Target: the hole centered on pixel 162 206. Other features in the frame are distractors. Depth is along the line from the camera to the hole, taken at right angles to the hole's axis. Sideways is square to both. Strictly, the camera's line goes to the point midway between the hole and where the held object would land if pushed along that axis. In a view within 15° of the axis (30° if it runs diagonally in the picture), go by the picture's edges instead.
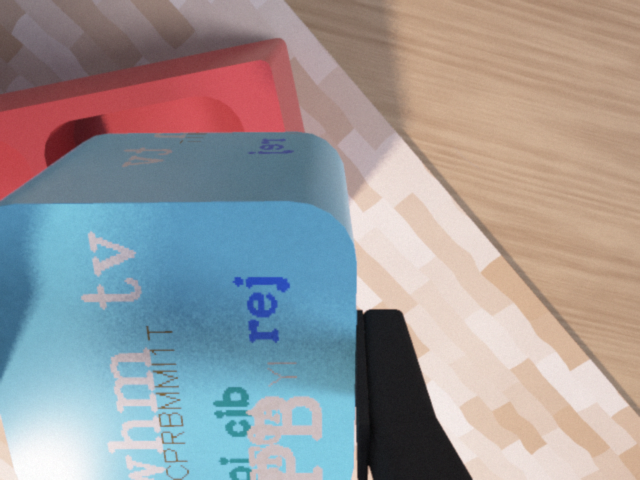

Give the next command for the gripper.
Swing the held item's rear end 2.5 degrees farther from the camera, pivoting on its leading end. Turn it 10.6 degrees counterclockwise, as seen from its rear end. Shift the held item 17.4 mm left and 22.8 mm farther from the camera. Then guide it straight in.

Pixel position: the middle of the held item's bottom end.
[214, 261]

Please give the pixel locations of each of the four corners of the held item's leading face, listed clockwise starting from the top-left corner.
[61, 133], [345, 131], [344, 369], [103, 371]

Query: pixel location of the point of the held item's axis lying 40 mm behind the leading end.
[172, 374]

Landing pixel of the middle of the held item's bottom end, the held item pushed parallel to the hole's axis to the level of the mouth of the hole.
[250, 175]

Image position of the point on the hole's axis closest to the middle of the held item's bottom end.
[94, 301]
